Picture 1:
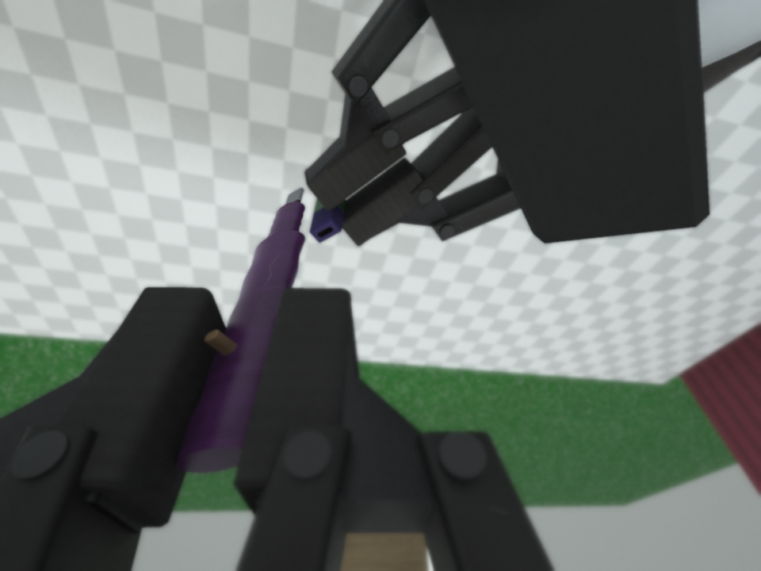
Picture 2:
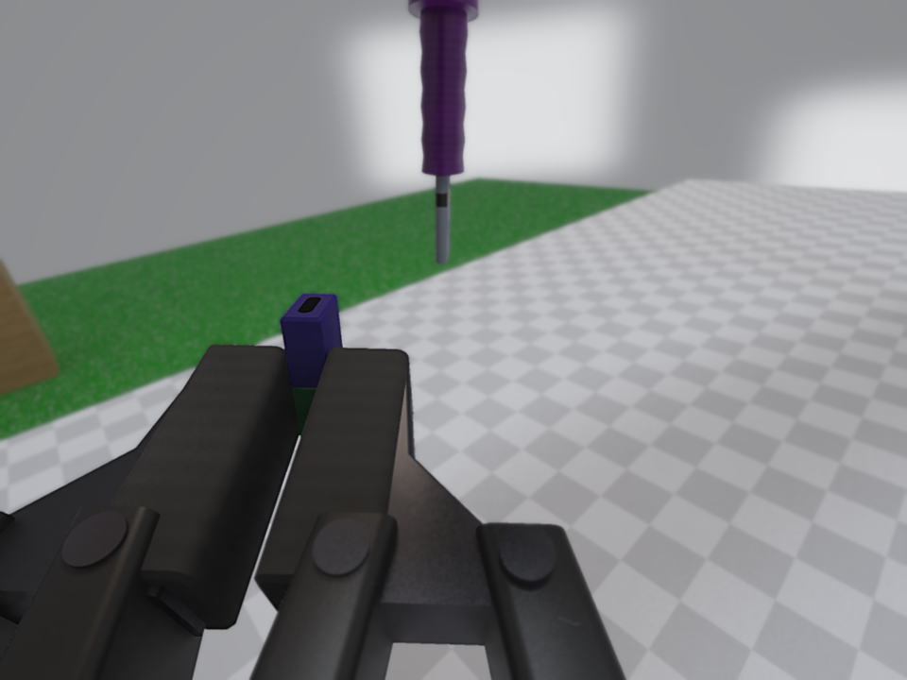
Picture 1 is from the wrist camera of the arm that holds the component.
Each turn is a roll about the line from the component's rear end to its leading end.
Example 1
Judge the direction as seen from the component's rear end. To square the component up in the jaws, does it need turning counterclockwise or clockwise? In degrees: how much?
30 deg clockwise

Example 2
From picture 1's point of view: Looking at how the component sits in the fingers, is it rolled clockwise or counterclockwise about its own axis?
counterclockwise

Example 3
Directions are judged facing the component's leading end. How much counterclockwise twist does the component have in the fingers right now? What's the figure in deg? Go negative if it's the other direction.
-30
